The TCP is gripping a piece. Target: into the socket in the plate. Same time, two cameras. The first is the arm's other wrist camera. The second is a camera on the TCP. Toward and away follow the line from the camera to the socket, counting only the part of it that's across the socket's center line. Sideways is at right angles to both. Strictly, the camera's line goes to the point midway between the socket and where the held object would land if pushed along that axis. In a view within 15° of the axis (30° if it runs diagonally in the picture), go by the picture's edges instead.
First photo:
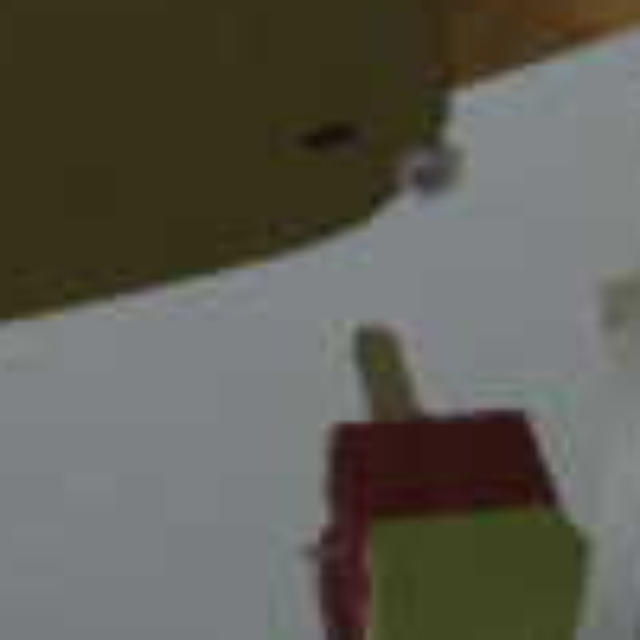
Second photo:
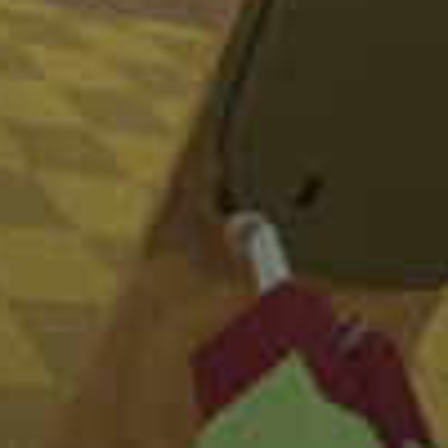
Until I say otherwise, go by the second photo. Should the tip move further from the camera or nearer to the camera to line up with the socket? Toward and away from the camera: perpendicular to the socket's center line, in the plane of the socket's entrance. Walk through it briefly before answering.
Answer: The second photo: tip at x=259, y=229, socket at x=309, y=192
The first photo: tip at x=370, y=328, socket at x=330, y=136
Let g be the gap along the axis, d the offset away from the second photo's camera, and s the offset to the right in the second photo
s ≈ -7.1 mm
In the second photo it looks 1.3 mm out along the axis: 0.49 g + 0.87 d + 0.04 s = 1.3
In the first photo it looks 16.3 mm out along the axis: 0.56 g - 0.71 d - 0.42 s = 16.3
Solving: g = 15.2 mm, d = -6.8 mm
Answer: Further
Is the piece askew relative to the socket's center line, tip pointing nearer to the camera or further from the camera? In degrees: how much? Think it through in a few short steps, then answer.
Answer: If it were straight, the piece would be seen about 30° from end-on
It's seen about 37° from end-on
Its rear end leans 37 - 30 = 7° further from the camera, so its tip points nearer to the camera
Answer: 7° nearer
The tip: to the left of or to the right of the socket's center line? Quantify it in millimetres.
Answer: 7.1 mm left
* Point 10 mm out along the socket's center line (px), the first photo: x=332, y=203
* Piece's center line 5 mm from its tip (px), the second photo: x=266, y=254
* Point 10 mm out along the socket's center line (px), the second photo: x=327, y=227
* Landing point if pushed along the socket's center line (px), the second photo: x=237, y=176
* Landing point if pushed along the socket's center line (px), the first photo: x=364, y=221
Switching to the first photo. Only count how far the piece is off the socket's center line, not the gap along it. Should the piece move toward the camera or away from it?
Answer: toward
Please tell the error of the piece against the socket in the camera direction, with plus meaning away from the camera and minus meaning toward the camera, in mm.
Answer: +9.5 mm
